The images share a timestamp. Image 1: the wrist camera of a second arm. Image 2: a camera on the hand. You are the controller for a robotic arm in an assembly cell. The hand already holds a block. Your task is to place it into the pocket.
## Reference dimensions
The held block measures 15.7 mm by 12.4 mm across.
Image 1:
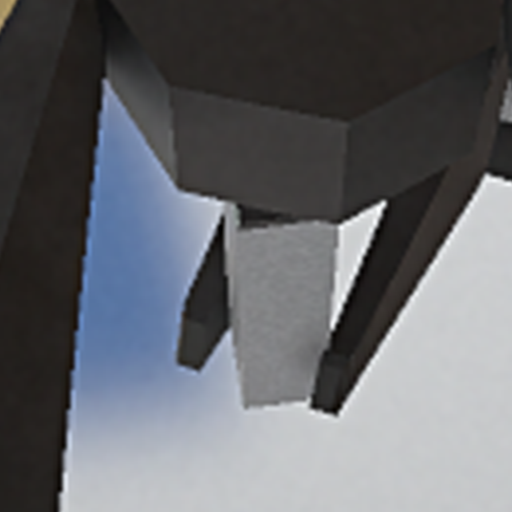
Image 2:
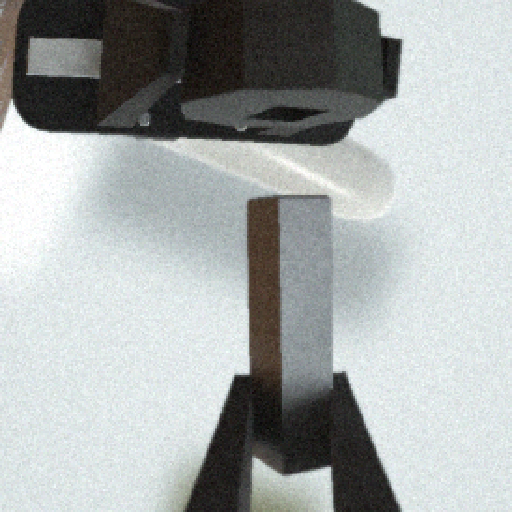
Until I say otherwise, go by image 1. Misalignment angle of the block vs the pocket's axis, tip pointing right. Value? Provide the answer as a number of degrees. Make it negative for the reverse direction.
0

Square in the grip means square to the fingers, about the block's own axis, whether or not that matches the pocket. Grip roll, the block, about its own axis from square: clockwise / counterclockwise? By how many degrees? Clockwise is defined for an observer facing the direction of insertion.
clockwise, 29 degrees

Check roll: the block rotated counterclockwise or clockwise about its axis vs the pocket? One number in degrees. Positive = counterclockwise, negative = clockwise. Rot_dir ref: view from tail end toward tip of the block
0

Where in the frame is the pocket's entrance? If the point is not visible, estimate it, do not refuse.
(278, 84)

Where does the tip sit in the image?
(277, 167)

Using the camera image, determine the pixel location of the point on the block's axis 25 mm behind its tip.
(277, 261)

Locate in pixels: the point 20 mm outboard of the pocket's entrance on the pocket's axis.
(277, 176)

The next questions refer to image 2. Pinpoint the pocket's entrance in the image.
(286, 114)

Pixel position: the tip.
(287, 196)

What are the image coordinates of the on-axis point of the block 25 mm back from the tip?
(289, 312)

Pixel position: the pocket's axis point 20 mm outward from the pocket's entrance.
(288, 205)

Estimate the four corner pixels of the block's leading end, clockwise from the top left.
(249, 198), (280, 194), (327, 195), (293, 198)

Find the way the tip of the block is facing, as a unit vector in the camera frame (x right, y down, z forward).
[-0.02, -1.00, -0.03]

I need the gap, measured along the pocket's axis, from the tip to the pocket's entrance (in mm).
18.1 mm

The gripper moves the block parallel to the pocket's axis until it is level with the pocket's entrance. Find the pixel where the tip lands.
(285, 114)

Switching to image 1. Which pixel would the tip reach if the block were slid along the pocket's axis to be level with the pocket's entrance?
(279, 83)
